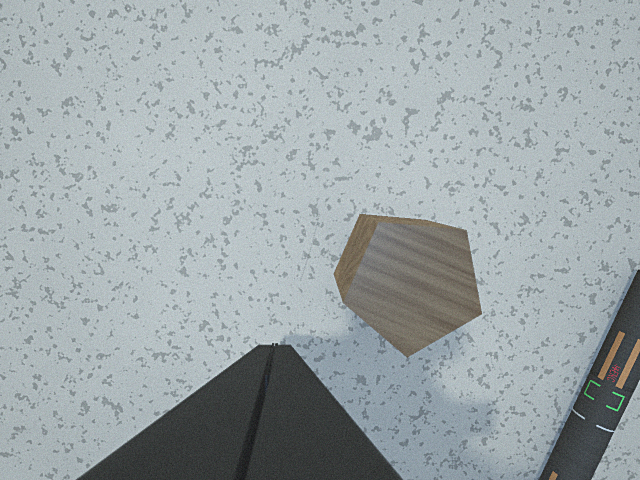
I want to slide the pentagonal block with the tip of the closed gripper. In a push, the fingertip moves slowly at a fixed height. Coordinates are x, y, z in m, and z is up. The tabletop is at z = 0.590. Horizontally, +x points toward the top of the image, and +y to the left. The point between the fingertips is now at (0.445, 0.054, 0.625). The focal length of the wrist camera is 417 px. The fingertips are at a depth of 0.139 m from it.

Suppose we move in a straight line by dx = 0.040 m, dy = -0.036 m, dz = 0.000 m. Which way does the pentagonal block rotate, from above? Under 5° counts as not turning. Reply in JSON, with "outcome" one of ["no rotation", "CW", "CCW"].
{"outcome": "CW"}

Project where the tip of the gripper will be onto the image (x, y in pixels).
(383, 242)
